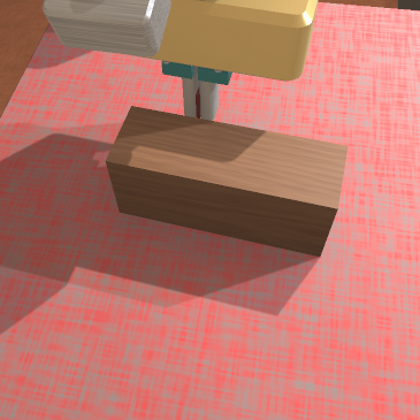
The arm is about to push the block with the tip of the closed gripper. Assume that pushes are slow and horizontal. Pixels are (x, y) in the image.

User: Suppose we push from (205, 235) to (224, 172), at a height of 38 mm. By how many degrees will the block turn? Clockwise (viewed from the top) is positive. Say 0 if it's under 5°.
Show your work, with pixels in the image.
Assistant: In the image, it goes mostly up.
The center of mass is at (225, 181). Projected to the push's height, it's at (226, 171).
The push's line passes through the center of mass.
Pushing up, through the center of mass, slides it with almost no turn.
Answer: 0
